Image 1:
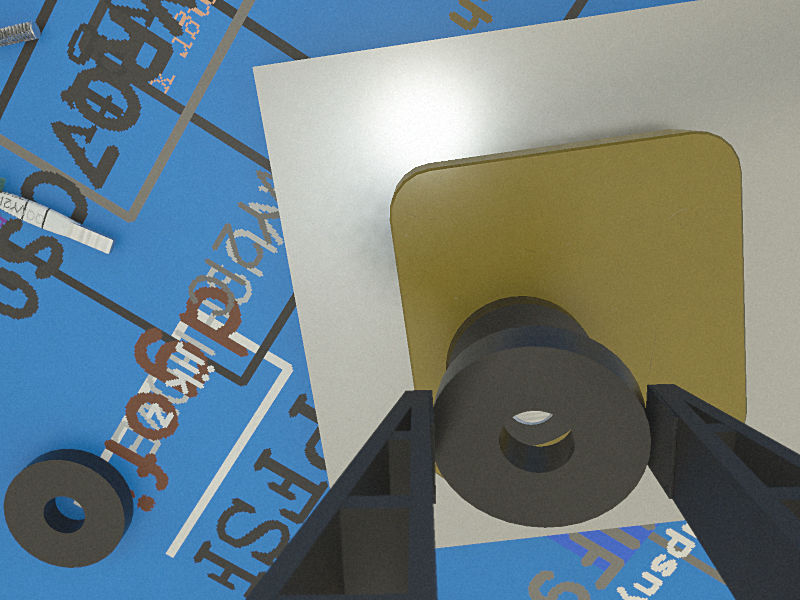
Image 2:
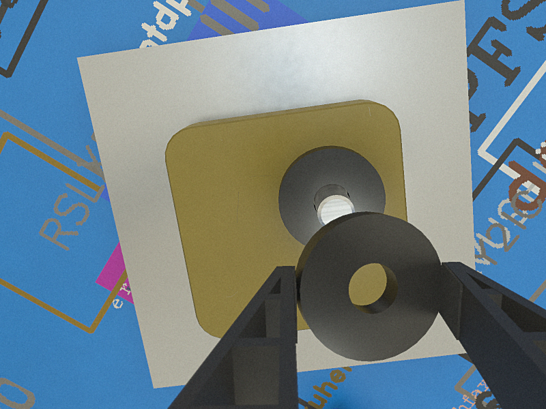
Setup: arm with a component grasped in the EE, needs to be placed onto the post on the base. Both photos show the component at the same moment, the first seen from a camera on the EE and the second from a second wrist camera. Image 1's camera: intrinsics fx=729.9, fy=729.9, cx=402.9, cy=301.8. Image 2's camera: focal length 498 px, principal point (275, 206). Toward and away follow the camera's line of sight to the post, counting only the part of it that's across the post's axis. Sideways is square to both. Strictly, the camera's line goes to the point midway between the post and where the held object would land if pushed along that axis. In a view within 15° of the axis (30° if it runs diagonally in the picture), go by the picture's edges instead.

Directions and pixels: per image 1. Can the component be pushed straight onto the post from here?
No. Tilt the component's rear end 13° right and 6° closer to the camera, pivoting on its leading end. Shift the component 11.6 mm farther from the camera. Then slide it straight on.
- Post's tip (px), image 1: (533, 402)
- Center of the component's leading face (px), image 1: (537, 417)
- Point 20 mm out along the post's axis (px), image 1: (547, 438)
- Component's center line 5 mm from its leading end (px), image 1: (537, 432)
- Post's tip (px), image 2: (336, 214)
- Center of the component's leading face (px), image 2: (363, 281)
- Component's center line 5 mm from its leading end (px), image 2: (369, 285)
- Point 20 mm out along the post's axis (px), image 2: (343, 232)
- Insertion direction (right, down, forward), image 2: [0.02, -0.26, 0.97]
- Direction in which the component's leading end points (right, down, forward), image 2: [-0.15, -0.08, 0.99]
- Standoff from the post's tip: 32.8 mm
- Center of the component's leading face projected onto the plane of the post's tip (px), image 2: (348, 243)
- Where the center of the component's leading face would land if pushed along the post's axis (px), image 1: (515, 360)
